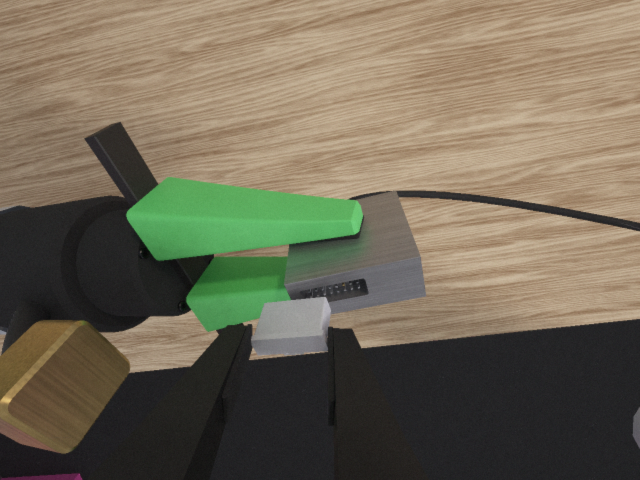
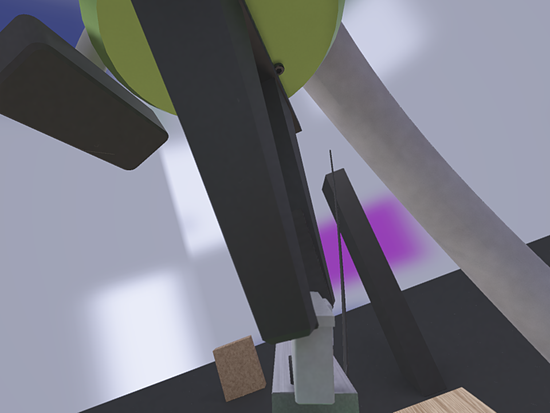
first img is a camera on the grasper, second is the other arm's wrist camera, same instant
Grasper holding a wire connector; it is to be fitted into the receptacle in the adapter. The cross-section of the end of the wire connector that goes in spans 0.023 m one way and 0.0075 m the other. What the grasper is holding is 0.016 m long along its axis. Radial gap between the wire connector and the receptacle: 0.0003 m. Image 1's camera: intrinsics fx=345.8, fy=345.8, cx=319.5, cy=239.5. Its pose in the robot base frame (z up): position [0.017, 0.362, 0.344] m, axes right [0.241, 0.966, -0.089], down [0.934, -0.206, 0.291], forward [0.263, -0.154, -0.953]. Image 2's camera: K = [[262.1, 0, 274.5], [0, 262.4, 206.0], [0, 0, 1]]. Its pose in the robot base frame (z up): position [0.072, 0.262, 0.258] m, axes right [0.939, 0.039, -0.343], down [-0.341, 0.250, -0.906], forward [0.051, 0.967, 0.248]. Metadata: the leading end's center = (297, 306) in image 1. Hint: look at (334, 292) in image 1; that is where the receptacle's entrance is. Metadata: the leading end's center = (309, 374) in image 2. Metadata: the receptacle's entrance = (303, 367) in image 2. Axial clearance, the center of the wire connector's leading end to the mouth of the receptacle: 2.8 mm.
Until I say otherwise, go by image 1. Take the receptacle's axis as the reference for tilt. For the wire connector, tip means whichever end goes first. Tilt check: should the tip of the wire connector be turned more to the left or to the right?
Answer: left

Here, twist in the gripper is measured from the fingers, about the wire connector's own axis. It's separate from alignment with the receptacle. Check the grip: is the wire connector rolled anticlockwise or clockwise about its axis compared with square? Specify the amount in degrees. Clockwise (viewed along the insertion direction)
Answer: anticlockwise, 17°

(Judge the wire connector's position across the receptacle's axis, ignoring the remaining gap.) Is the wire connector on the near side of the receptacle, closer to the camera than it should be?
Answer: No

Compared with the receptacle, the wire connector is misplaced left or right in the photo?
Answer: Left

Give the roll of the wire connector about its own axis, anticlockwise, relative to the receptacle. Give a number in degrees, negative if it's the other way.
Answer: 0
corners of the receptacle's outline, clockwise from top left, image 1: (298, 291), (364, 278), (369, 294), (305, 306)
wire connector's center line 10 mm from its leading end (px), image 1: (292, 329)
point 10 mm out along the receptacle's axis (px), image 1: (335, 314)
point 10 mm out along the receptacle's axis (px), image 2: (302, 328)
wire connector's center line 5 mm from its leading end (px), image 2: (308, 351)
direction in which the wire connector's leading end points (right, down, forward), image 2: [0.01, 0.99, -0.13]
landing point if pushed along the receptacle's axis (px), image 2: (309, 388)
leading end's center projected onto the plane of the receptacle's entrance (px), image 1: (297, 300)
